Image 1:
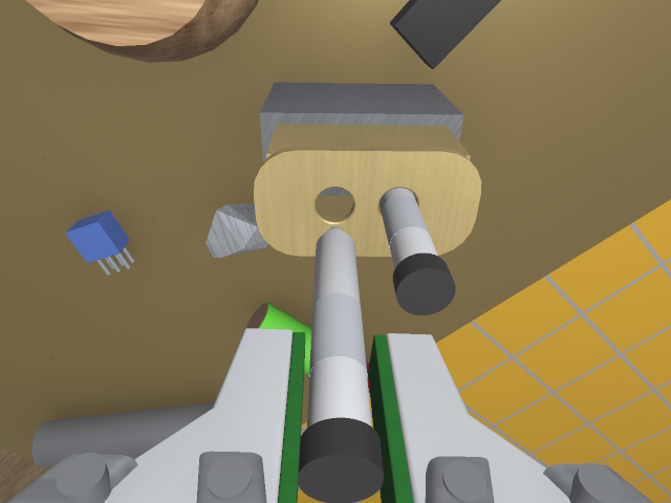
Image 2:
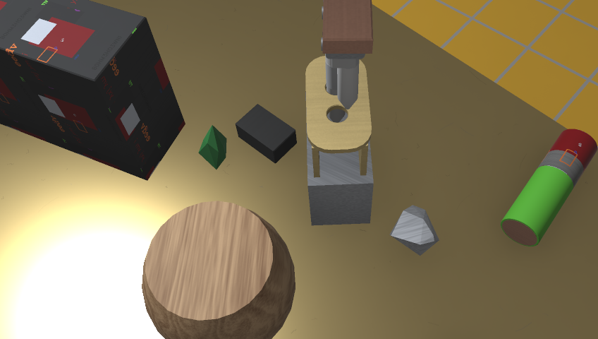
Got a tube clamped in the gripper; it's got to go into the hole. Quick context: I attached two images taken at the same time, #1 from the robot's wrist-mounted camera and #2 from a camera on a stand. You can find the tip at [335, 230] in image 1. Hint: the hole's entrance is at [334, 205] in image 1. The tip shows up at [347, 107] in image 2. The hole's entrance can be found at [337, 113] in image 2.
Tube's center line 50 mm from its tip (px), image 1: [338, 387]
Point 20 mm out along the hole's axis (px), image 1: [336, 247]
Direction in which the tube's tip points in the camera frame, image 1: [-0.01, -0.53, 0.85]
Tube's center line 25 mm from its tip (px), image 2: [348, 71]
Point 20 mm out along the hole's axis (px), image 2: [337, 85]
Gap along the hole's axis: 4.2 mm
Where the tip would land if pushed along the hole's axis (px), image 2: [347, 113]
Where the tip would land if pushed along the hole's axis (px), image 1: [334, 222]

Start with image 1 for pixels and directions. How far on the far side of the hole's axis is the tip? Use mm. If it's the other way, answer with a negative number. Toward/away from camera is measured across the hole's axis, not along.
4.7

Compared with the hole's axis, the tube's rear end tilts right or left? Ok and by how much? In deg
0°

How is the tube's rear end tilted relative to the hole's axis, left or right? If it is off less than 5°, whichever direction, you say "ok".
ok

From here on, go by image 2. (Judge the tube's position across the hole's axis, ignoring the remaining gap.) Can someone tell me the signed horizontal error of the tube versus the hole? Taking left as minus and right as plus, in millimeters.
+4.7 mm
